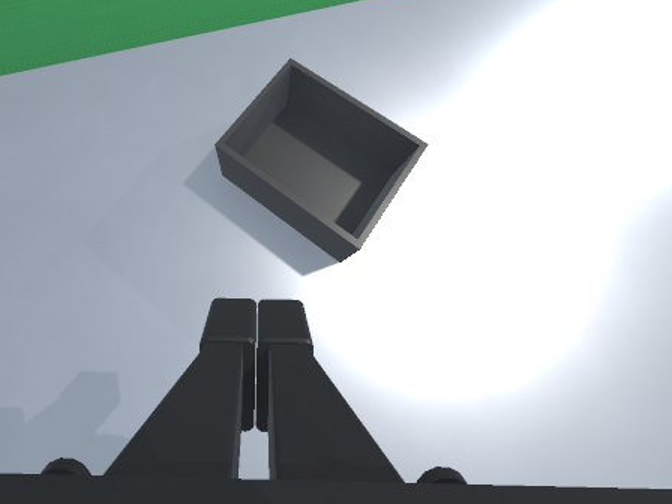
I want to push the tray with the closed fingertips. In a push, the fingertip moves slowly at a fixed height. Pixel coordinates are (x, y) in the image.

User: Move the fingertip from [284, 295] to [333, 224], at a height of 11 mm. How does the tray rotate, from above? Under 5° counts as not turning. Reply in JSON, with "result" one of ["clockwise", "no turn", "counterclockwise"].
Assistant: {"result": "counterclockwise"}
